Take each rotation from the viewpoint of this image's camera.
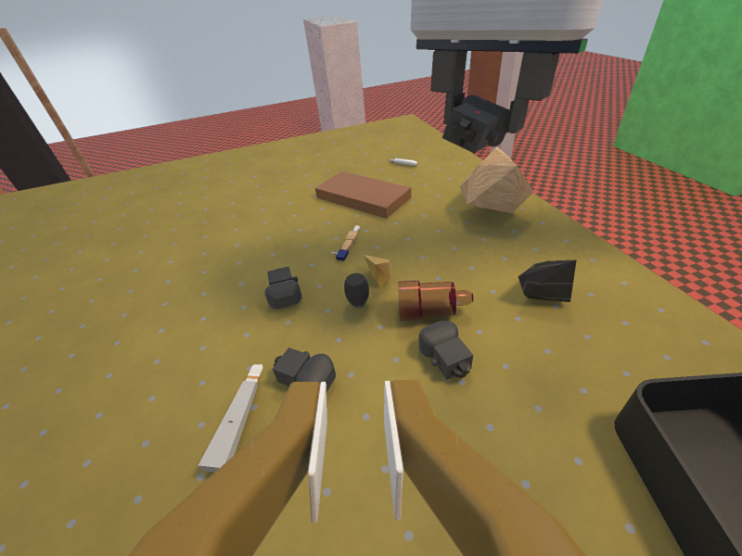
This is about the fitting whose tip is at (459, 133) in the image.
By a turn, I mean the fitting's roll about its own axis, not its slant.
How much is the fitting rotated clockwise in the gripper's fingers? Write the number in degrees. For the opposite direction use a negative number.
+16
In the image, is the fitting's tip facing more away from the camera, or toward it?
toward
